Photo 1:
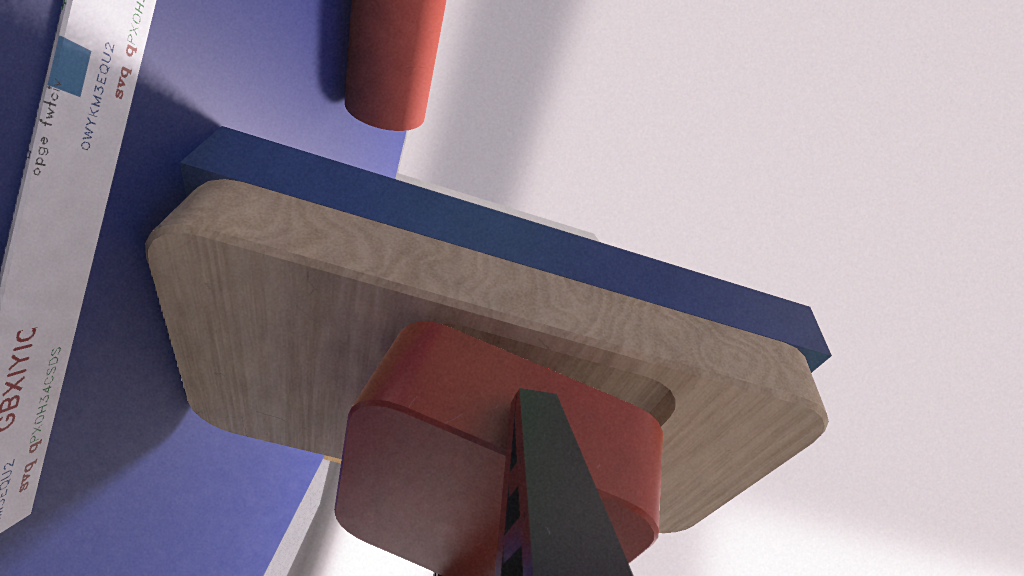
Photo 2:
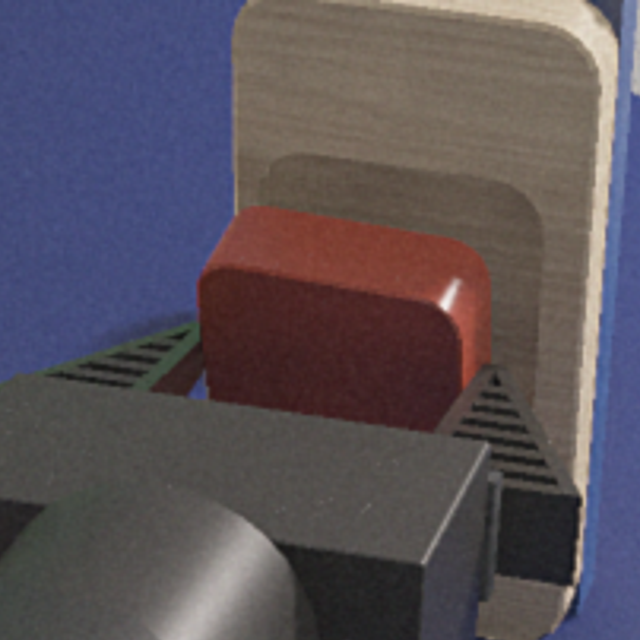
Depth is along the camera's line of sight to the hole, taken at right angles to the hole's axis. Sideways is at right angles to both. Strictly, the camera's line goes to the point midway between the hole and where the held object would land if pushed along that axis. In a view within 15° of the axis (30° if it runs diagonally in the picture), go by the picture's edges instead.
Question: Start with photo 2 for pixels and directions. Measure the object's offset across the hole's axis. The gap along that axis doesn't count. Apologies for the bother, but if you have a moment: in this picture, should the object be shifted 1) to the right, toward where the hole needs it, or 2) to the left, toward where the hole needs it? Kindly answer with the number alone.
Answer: 1

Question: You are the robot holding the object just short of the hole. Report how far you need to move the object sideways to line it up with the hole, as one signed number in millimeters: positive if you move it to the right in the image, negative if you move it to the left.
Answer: +3 mm

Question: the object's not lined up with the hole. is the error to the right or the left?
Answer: to the left

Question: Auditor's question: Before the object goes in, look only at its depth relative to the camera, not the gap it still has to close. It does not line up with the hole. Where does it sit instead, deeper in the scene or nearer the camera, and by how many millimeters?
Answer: Deeper in the scene, 6 mm

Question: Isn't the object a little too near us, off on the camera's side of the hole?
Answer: No

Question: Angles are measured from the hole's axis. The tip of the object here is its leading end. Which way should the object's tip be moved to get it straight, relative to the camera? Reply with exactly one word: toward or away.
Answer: away
